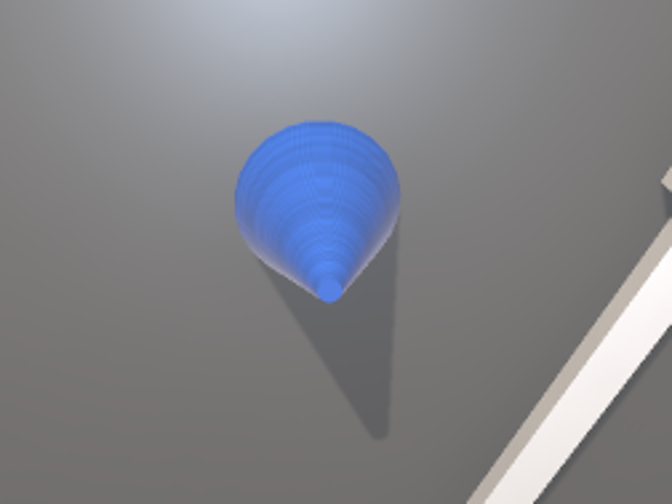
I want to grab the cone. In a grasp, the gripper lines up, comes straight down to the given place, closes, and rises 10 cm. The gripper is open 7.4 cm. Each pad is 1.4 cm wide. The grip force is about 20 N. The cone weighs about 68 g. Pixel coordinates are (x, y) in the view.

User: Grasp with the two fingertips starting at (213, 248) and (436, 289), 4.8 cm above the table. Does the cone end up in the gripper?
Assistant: Yes.
